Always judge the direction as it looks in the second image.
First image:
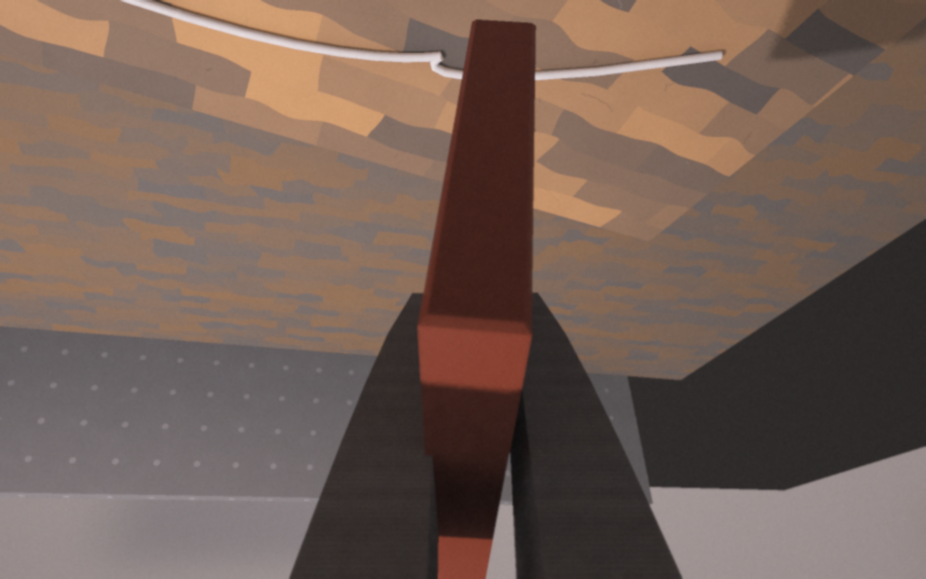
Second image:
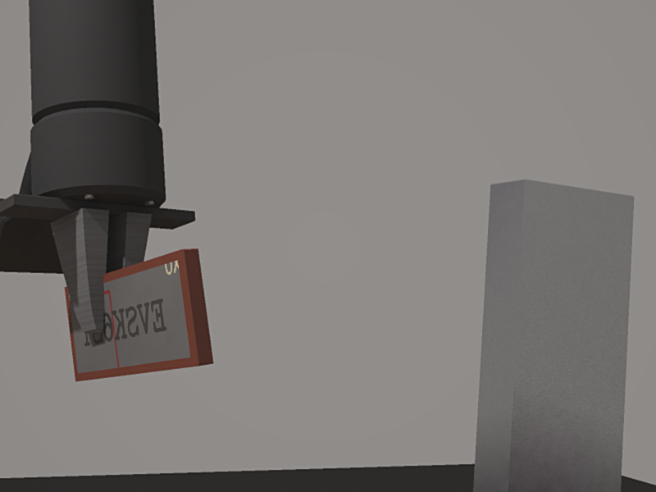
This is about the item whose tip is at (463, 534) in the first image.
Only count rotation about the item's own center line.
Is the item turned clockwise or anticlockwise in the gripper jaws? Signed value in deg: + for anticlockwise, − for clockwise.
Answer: 5
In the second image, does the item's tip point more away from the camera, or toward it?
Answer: toward
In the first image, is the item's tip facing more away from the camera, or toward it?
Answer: away
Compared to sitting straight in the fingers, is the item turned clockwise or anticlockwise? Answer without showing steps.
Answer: anticlockwise
